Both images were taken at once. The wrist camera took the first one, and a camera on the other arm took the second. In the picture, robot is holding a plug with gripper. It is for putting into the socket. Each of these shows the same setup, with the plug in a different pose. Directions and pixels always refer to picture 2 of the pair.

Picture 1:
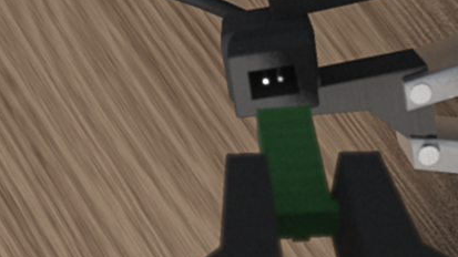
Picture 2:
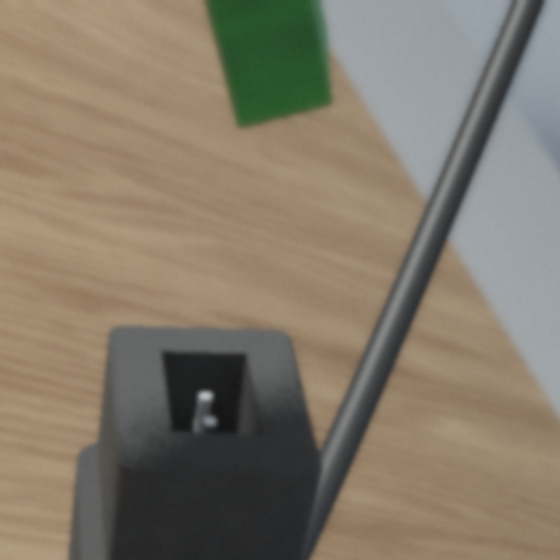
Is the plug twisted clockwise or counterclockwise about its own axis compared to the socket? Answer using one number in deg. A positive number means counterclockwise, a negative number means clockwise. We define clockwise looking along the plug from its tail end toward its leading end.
-7
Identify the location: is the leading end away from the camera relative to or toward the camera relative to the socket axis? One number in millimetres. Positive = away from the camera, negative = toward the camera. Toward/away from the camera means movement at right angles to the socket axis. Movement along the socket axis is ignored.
-0.3
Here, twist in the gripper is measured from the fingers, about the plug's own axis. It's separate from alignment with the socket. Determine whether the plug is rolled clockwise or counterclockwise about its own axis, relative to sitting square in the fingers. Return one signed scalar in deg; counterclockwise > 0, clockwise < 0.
+4
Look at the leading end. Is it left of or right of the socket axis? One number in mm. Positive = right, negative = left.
+1.4

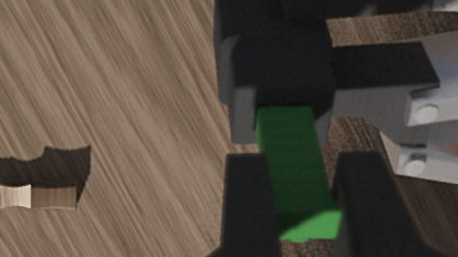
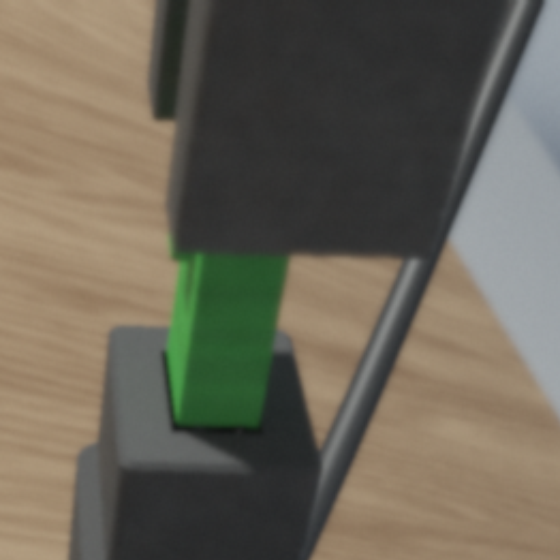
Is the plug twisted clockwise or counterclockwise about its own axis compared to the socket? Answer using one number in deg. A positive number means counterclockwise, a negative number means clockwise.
0
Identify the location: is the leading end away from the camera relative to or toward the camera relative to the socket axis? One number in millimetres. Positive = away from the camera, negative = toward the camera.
0.0
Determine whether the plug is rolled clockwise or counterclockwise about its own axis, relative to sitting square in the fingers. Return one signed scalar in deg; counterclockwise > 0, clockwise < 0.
0
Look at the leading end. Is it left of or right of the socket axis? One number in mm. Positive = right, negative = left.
0.0

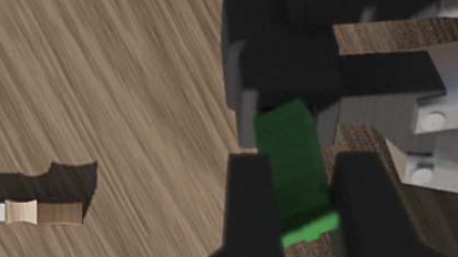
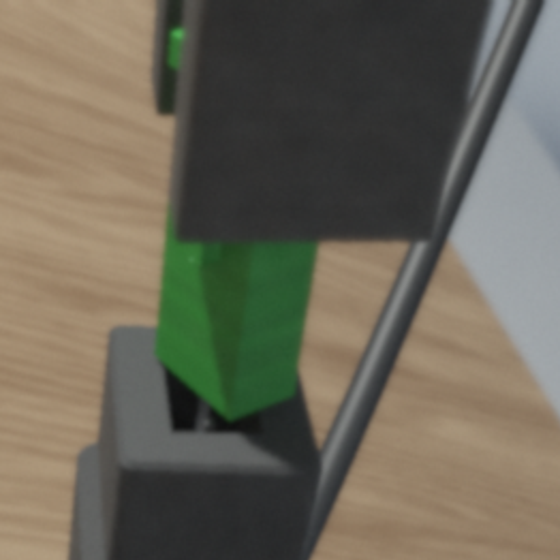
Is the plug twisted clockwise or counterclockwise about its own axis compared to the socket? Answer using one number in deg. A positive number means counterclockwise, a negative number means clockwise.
+31
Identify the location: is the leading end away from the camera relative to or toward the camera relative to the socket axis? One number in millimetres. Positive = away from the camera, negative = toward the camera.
+1.4
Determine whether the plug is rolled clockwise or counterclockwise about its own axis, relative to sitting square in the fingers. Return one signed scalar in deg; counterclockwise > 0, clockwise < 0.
+31
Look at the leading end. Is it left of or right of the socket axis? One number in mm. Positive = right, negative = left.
+0.7
